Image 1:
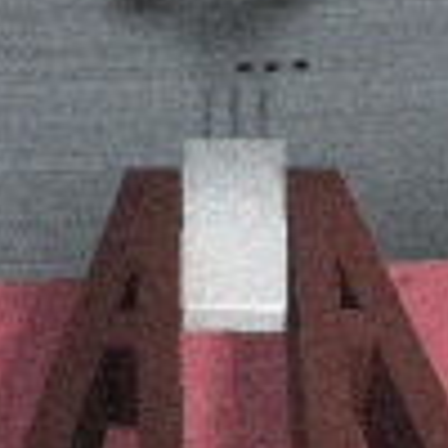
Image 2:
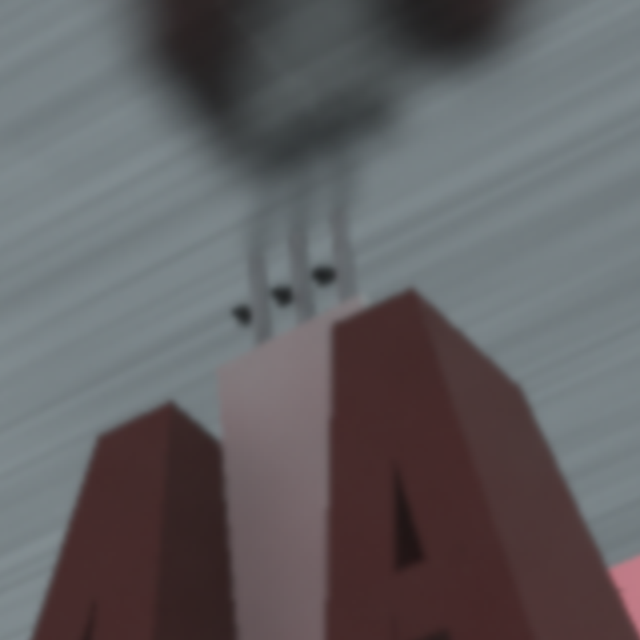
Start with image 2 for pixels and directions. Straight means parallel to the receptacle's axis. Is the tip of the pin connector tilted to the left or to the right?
The tip is tilted to the left.
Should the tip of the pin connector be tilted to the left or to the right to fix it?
The tip should be tilted to the right.
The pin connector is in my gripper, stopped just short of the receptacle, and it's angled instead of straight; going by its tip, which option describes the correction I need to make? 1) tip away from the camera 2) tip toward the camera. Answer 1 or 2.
1
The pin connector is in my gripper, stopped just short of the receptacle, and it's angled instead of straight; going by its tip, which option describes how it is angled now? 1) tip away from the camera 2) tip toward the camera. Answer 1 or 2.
2
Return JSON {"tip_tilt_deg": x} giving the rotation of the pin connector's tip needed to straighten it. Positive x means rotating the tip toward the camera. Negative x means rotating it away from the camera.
{"tip_tilt_deg": -3}
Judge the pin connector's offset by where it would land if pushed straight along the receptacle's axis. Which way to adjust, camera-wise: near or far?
Far.
